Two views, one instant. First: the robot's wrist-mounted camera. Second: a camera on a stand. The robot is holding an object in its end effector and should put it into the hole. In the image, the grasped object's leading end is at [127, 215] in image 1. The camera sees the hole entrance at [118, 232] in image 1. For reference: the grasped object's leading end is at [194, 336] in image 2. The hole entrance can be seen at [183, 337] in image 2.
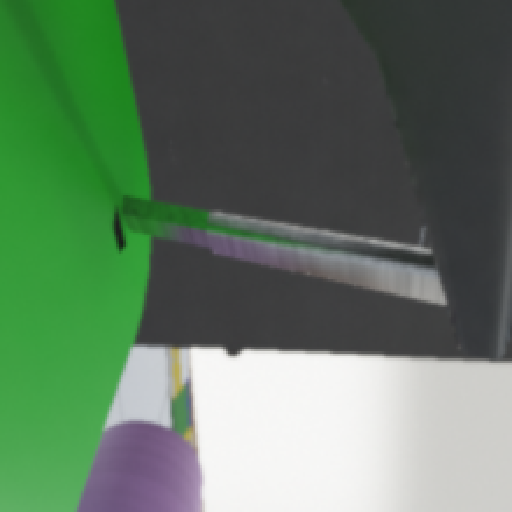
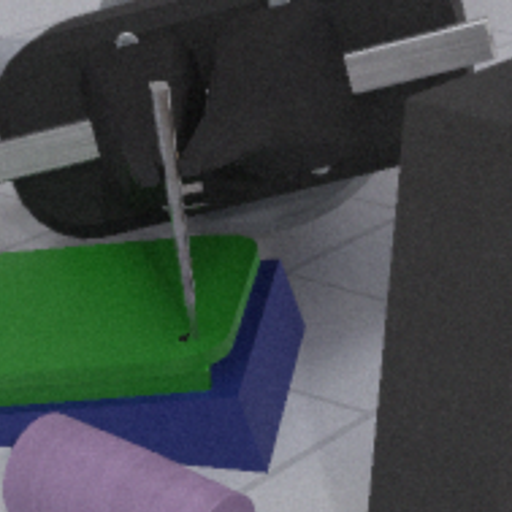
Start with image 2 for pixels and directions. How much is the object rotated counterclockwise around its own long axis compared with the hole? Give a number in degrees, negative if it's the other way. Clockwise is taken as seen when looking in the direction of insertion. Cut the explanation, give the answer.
15
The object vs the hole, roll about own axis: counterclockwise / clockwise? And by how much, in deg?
Counterclockwise, 15°
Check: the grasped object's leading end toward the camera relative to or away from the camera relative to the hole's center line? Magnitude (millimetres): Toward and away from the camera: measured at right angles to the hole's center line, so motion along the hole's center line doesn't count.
Toward, 0.6 mm
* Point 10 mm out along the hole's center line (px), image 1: [231, 255]
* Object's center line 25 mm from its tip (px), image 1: [405, 271]
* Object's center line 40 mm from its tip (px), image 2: [166, 137]
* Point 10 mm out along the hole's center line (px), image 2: [176, 289]
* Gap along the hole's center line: 0.1 mm
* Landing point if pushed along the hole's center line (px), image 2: [194, 337]
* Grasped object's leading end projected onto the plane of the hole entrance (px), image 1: [125, 215]
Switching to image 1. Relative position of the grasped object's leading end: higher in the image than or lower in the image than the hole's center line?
Higher
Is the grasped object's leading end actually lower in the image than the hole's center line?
No
